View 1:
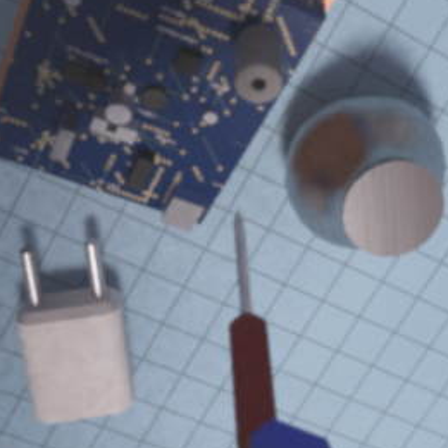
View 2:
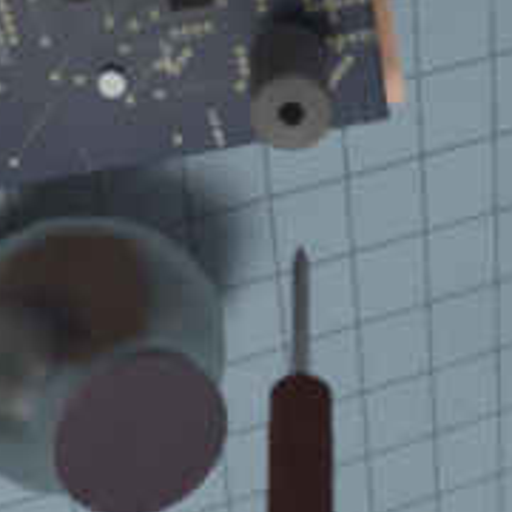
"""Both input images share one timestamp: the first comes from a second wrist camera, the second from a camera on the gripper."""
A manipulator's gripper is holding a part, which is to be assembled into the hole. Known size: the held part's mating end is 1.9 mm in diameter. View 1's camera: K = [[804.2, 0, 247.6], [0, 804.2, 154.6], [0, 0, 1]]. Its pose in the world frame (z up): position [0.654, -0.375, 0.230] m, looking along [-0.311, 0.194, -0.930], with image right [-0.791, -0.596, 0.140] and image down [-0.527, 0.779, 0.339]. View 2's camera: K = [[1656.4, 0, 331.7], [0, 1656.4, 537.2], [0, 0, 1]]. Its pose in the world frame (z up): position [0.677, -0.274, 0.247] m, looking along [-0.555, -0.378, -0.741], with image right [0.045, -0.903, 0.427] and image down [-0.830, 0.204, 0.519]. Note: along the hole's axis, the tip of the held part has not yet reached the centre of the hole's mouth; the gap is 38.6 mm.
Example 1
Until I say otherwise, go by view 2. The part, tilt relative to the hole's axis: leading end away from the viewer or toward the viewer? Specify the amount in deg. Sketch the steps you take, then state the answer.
Leading end at [300, 246]
30 mm back along its center line: [300, 454]
If it were straight, that would be at [312, 415]
The difference has a component of 40.1 px away from the viewer
At about 9.25 px/mm, that's 40.1 / 9.25 = 4.3 mm
Its back end leans asin(4.3 / 30) = 8° that way, so its leading end points toward the viewer
So: 8° toward
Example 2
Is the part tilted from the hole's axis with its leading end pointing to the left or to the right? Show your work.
Leading end at [300, 246]
30 mm back along its center line: [300, 454]
If it were straight, that would be at [312, 415]
The difference has a component of 14.8 px to the left
At about 11.35 px/mm, that's 14.8 / 11.35 = 1.3 mm
Its back end leans asin(1.3 / 30) = 2° that way, so its leading end points to the right
So: Right
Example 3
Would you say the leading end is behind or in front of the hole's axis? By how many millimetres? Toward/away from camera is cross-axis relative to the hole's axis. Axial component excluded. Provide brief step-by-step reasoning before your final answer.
View 2: leading end at [300, 246], hole at [291, 114]
View 1: leading end at [237, 209], hole at [258, 85]
Let g be the gap along the axis, d the offset away from view 2's camera, and s the offset to the right in view 2
s ≈ 0.0 mm
In view 2 it looks 12.9 mm out along the axis: 0.42 g + 0.91 d = 12.9
In view 1 it looks -3.1 mm across the axis (right is positive): 0.86 d + 0.51 s = -3.1
Solving: g = 38.5 mm, d = -3.6 mm
So: 3.6 mm in front
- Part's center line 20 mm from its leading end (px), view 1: [246, 311]
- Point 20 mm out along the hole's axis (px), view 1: [257, 147]
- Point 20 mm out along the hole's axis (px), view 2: [297, 192]
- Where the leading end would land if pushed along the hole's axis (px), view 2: [289, 86]
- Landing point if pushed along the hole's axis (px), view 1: [244, 77]
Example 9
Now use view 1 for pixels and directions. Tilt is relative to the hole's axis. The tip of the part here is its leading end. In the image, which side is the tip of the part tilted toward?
Left
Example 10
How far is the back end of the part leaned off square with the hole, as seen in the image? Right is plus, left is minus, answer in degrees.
6°
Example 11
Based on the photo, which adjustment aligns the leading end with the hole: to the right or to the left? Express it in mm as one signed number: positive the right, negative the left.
3.1
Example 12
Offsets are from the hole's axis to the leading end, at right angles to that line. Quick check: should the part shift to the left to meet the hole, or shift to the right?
It should shift to the right.
